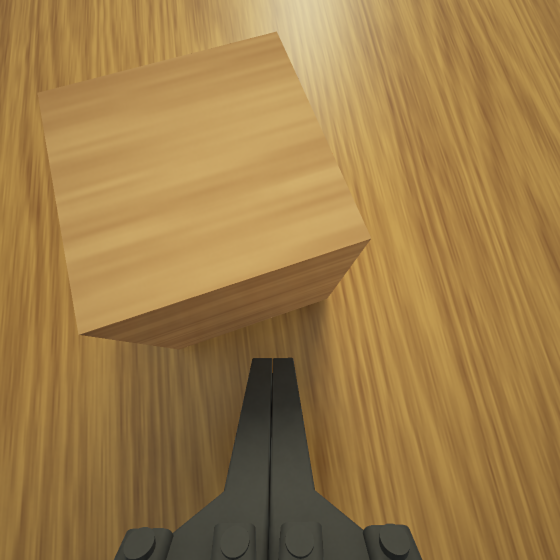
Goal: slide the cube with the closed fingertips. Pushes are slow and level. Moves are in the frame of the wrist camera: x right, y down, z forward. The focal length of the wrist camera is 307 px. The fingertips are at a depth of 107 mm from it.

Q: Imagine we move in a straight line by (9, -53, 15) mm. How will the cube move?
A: It slides, and turns counterclockwise by about 40° (seen from above).

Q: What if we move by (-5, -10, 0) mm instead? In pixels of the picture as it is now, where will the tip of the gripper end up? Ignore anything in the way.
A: (257, 353)
